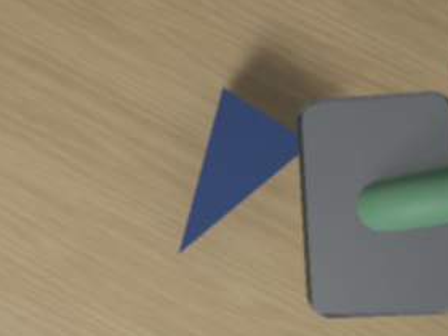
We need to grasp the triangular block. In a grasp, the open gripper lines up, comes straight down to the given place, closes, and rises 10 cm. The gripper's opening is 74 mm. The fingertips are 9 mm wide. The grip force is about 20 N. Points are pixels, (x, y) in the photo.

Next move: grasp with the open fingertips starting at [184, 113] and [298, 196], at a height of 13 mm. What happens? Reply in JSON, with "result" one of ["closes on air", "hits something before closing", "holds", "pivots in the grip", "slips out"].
{"result": "holds"}
